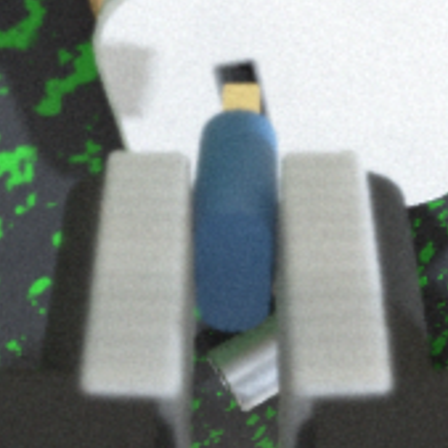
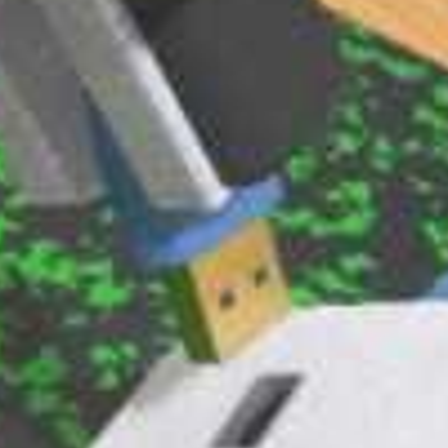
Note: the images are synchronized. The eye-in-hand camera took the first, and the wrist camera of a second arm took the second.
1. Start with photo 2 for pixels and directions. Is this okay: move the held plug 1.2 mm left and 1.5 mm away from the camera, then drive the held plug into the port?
No. That move goes the wrong way. Swing the held plug's tail end 4° left and 6° towards the camera, pivoting on its leading end. Turn it 12° counterclockwise, as seen from its tail end. Move the held plug 1.2 mm left and 1.5 mm towards the camera. Then slide it straight in.
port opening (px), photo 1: (243, 101)
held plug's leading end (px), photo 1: (241, 124)
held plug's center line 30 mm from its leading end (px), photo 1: (233, 272)
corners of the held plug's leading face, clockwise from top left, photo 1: (223, 83), (259, 84), (258, 164), (224, 163)
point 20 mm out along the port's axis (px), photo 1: (245, 198)
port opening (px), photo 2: (257, 411)
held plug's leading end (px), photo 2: (242, 338)
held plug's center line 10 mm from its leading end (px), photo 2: (214, 248)
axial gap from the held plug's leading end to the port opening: 7.8 mm
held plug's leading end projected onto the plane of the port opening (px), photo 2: (265, 400)
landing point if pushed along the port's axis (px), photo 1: (241, 90)
